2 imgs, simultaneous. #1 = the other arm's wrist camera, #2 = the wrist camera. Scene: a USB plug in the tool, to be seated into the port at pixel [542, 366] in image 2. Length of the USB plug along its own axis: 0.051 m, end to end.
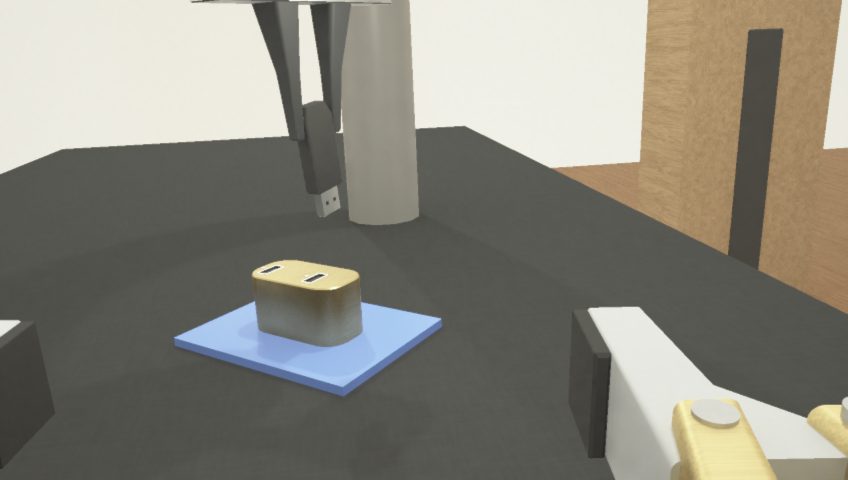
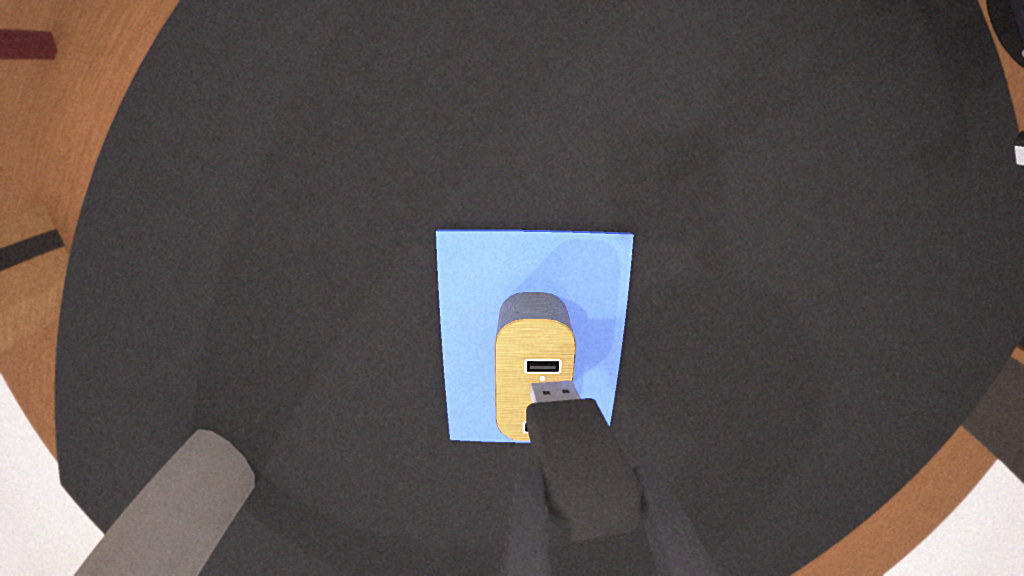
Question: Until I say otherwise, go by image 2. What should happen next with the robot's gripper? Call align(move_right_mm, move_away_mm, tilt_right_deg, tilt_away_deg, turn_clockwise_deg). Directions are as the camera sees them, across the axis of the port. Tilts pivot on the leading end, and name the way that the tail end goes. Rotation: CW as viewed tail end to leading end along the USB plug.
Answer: align(-2.0, 12.8, -8, 0, 0)

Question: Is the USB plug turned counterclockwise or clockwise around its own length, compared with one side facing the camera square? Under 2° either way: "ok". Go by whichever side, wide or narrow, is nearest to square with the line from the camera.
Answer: clockwise
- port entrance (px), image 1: [314, 278]
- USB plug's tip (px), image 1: [329, 211]
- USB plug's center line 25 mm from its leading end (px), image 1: [320, 160]
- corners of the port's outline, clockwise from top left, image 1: [302, 281], [319, 273], [326, 274], [310, 282]
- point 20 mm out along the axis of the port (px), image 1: [311, 238]
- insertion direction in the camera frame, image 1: [0.04, 0.96, 0.28]
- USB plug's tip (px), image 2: [551, 388]
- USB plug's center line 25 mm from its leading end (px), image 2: [573, 443]
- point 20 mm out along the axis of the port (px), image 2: [545, 396]
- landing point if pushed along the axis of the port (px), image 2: [545, 335]
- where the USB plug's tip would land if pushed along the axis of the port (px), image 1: [334, 282]
